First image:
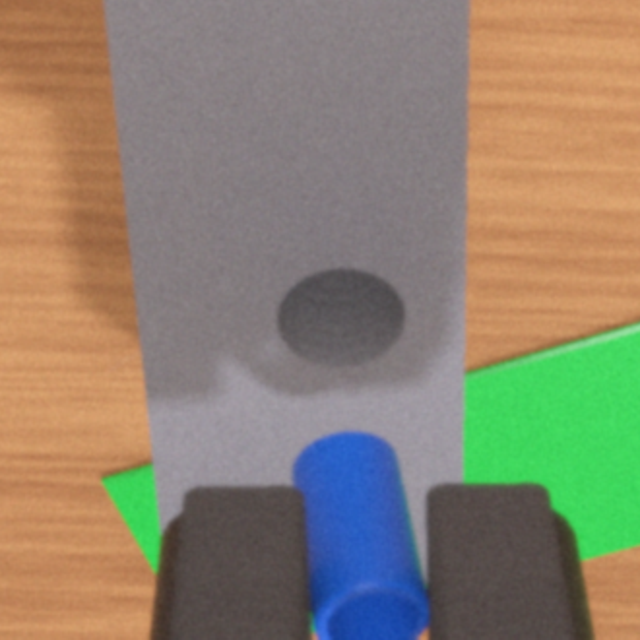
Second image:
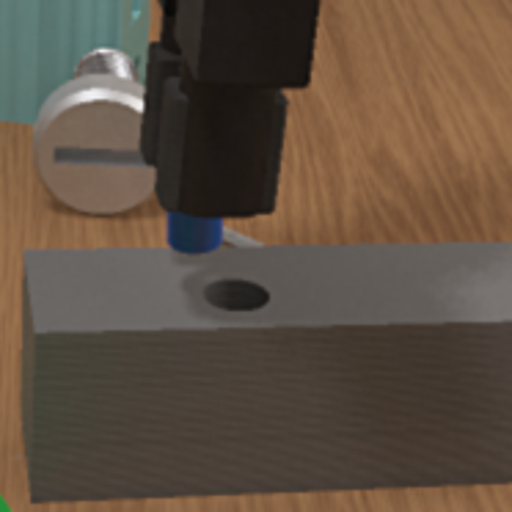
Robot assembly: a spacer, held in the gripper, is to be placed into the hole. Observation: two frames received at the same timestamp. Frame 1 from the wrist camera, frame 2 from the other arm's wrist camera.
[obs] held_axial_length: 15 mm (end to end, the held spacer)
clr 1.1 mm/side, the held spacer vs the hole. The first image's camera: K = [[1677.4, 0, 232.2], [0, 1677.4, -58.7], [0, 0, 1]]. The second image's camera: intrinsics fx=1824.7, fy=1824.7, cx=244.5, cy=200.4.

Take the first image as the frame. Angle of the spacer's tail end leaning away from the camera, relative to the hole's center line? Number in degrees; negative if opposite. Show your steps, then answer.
If it were straight, the spacer would be seen about 46° from end-on
It's seen about 50° from end-on
Its tail end leans 50 - 46 = 4° further from the camera, so its tip points nearer to the camera
So: +4
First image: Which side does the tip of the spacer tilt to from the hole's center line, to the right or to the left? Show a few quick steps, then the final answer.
Tip at (345, 469)
10 mm back along its center line: (363, 567)
If it were straight, that would be at (353, 562)
The difference has a component of 9.0 px to the right
At about 12.47 px/mm, that's 9.0 / 12.47 = 0.7 mm
Its tail end leans asin(0.7 / 10) = 4° that way, so its tip points to the left
So: Left
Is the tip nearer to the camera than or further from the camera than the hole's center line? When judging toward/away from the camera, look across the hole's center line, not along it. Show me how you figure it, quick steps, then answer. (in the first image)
The first image: tip at (345, 469), hole at (341, 319)
The second image: tip at (194, 239), hole at (236, 295)
Let g be the gap along the axis, d the offset away from the first image's camera, and s the offset to the right in the first image
s ≈ -0.9 mm
In the first image it looks 12.5 mm out along the axis: 0.66 g + 0.75 d = 12.5
In the second image it looks 8.6 mm out along the axis: 0.88 g - 0.12 d - 0.46 s = 8.6
Solving: g = 10.3 mm, d = 7.6 mm
So: Further
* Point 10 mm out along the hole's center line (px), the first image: (349, 399)
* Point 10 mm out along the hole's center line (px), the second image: (240, 241)
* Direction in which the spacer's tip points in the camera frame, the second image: [-0.02, 0.86, 0.50]
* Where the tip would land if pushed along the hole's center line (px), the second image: (190, 294)
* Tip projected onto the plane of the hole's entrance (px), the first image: (337, 383)
